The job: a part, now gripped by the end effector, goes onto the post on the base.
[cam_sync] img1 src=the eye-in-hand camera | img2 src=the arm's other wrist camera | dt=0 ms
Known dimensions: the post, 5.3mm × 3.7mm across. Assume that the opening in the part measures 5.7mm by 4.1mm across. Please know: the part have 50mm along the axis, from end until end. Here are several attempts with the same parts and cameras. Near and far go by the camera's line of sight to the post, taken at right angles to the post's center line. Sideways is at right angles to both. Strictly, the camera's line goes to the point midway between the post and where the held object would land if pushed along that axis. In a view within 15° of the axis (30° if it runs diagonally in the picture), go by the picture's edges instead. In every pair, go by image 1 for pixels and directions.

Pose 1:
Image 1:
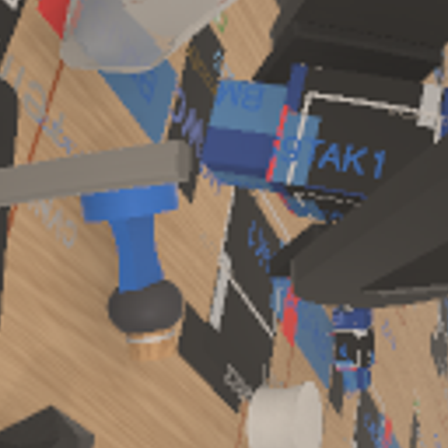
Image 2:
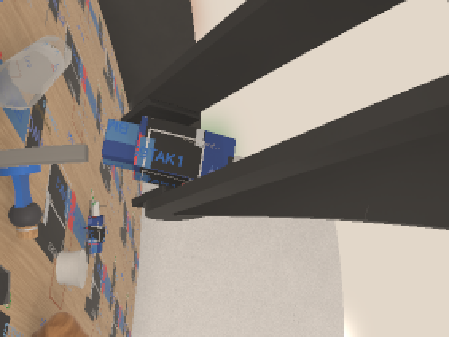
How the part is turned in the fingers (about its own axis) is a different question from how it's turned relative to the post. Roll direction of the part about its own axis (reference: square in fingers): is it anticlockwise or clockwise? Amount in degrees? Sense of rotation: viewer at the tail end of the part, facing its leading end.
Anticlockwise, 2°
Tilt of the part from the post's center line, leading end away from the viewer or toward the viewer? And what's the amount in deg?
Toward, 3°
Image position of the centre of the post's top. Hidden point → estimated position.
[183, 160]

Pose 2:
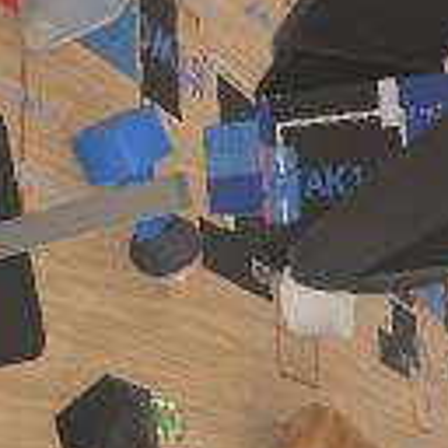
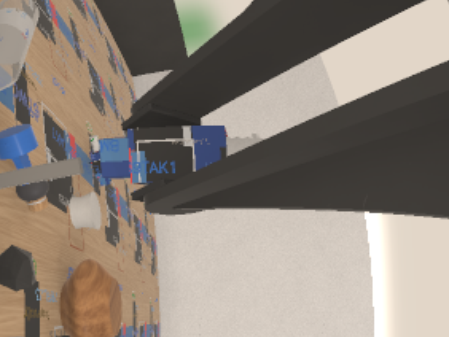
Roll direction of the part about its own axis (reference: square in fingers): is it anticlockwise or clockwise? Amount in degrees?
Anticlockwise, 14°
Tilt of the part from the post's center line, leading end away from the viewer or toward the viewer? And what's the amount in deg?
Away, 8°
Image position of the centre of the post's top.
[183, 190]

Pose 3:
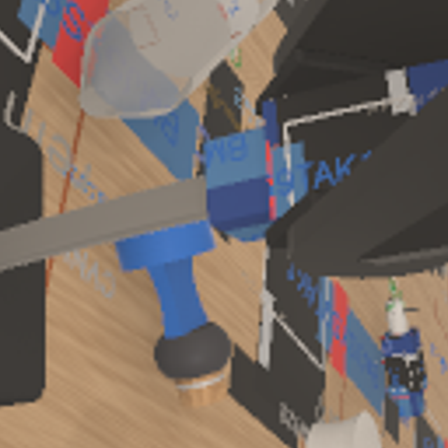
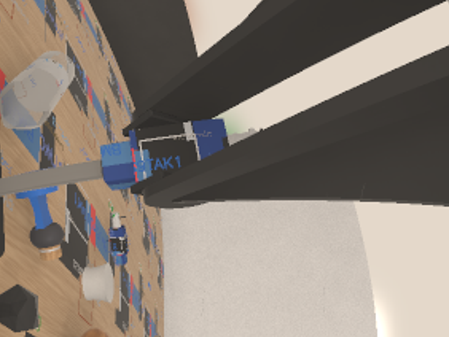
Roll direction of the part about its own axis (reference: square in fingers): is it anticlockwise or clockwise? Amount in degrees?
0°
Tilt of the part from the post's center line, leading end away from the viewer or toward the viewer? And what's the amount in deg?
0°
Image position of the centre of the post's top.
[215, 194]

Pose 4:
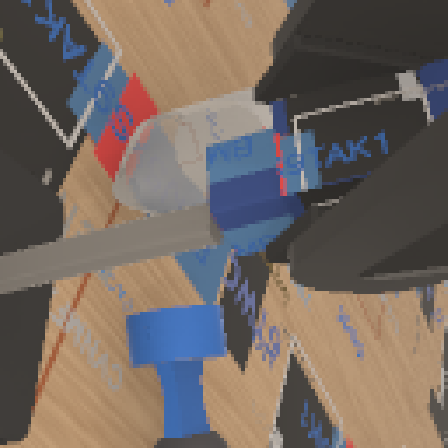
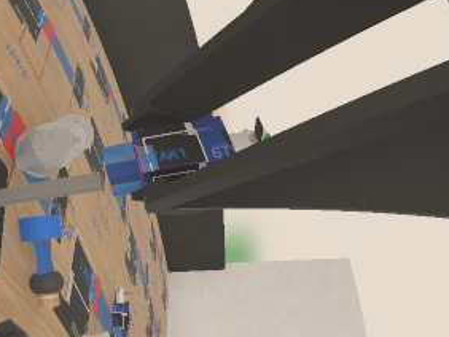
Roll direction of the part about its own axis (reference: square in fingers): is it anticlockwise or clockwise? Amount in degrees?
Clockwise, 18°
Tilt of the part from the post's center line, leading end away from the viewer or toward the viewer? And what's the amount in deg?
Toward, 11°
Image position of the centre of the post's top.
[216, 222]

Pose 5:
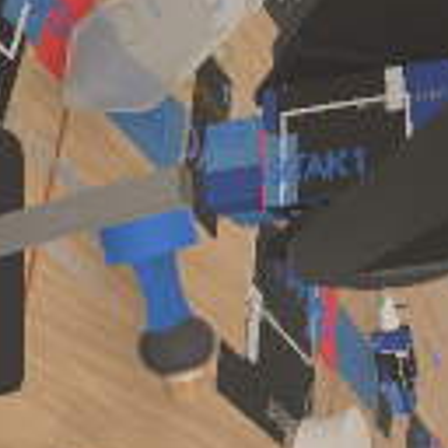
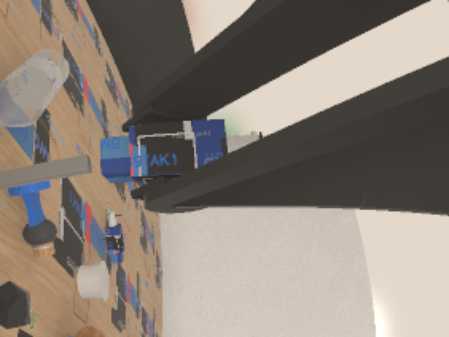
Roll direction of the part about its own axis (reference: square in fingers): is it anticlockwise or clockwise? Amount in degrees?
0°
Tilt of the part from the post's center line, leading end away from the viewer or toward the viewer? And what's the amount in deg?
Away, 5°
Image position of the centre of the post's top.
[185, 184]
